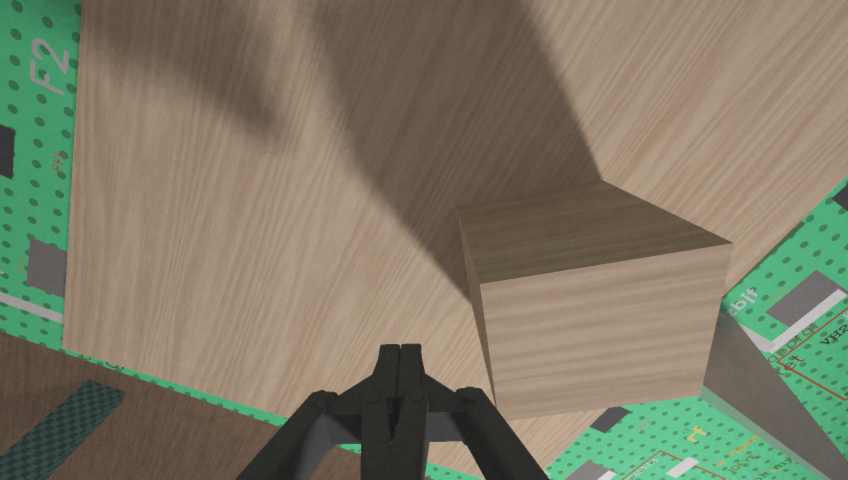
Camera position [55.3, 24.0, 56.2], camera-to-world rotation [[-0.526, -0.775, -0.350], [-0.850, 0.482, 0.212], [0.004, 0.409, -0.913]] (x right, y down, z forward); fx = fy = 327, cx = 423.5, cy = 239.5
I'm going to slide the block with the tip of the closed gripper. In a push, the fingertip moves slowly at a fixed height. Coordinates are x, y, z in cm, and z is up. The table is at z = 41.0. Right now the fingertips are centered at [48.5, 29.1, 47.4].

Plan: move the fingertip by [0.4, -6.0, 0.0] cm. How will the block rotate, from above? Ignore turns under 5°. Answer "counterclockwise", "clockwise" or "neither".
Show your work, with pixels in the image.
The push goes from [401, 359] to [556, 273].
In the image, it goes mostly right.
The center of mass is at [557, 285]. Projected to the push's height, it's at [589, 330].
The push's line passes above the center of mass.
Pushing right, above the center of mass, turns it clockwise.
Answer: clockwise

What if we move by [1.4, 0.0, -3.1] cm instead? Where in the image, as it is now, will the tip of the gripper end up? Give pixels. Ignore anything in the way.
[388, 282]

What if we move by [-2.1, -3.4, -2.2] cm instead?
[501, 318]

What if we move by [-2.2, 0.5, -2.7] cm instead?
[423, 351]

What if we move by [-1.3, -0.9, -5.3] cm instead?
[437, 292]

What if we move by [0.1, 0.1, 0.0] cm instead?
[398, 358]

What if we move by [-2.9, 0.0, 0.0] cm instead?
[443, 409]

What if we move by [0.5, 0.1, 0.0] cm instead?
[392, 351]
